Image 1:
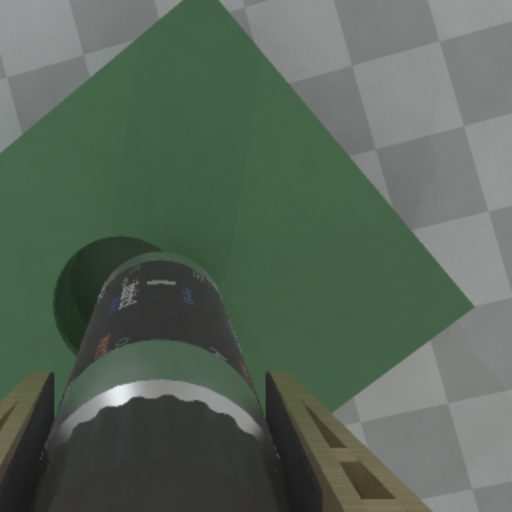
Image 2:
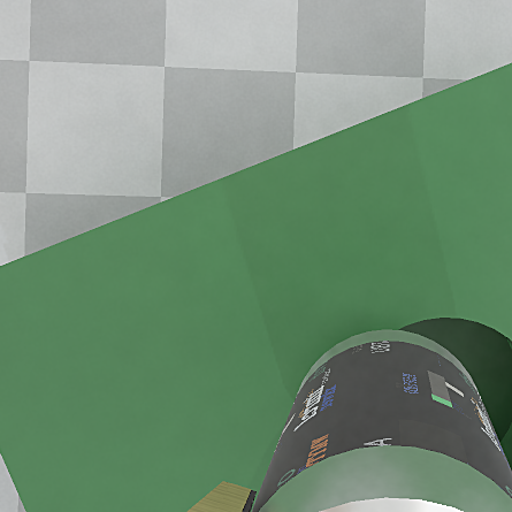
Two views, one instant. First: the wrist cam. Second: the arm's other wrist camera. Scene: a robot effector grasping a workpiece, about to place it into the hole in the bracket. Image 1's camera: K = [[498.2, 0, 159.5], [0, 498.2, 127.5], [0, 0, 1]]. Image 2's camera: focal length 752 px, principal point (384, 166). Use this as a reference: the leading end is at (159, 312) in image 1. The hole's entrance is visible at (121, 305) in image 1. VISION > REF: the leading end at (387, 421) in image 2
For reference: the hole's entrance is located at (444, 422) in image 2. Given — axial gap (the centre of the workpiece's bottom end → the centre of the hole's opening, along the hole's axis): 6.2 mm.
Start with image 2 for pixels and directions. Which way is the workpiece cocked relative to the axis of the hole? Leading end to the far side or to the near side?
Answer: Far side
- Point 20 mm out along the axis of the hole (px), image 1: (107, 335)
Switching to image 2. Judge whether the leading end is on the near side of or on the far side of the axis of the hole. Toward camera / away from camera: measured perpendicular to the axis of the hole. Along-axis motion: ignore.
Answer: Near side
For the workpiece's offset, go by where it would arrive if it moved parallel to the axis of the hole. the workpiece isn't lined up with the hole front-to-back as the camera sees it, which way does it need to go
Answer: back, away from the camera
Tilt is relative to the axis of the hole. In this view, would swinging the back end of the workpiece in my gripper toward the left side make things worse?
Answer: Yes
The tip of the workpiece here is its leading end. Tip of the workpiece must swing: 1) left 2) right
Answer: 1
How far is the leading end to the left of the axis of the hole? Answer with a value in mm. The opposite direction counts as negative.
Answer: +9.8
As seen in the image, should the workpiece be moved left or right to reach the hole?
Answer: Right
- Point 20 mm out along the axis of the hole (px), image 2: (465, 467)
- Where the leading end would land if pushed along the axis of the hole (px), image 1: (161, 304)
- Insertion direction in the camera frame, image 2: [-0.09, -0.02, 1.00]
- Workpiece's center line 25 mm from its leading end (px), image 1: (159, 354)
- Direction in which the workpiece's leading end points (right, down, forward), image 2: [0.00, 0.00, 1.00]
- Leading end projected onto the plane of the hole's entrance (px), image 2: (384, 409)
